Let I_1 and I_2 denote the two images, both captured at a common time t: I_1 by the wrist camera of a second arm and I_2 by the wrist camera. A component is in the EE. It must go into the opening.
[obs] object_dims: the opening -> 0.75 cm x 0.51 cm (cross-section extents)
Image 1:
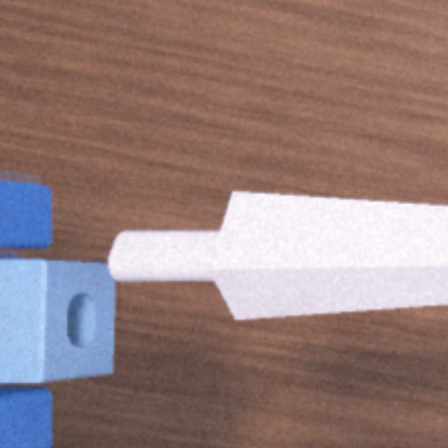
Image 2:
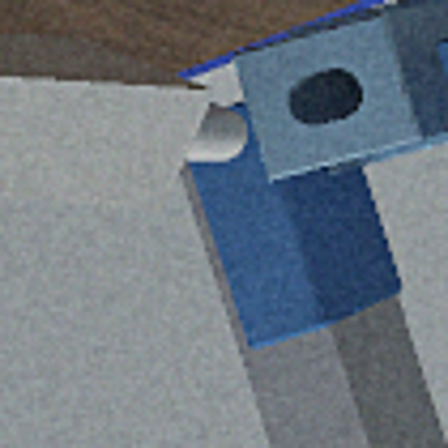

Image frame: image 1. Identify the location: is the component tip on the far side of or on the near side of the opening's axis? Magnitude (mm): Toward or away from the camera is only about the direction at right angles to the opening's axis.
Near side, 0.3 mm

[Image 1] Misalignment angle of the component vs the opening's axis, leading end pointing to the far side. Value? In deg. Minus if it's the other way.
-10

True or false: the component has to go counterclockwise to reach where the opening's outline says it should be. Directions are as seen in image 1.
True.

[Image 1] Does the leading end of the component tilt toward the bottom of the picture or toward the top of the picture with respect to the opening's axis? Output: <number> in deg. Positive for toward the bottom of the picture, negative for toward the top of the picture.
1

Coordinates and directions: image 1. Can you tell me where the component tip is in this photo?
(120, 256)

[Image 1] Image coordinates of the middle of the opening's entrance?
(81, 320)

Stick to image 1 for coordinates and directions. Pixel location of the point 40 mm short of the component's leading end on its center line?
(428, 255)

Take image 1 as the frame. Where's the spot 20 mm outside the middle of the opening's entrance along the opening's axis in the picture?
(228, 320)

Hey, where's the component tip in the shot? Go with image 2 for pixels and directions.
(213, 130)

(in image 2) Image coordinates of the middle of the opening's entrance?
(325, 97)

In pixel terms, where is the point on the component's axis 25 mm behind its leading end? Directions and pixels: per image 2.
(40, 118)

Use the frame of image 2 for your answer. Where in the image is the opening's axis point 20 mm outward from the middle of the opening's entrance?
(221, 122)

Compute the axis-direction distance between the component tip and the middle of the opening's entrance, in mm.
5.4 mm

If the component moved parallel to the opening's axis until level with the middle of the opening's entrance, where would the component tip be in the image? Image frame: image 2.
(241, 123)

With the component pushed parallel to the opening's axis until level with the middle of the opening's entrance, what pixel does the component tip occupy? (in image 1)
(81, 256)

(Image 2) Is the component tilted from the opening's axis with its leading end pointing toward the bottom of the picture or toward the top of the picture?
Down

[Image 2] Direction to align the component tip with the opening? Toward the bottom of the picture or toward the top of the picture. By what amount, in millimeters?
Up, 0.5 mm
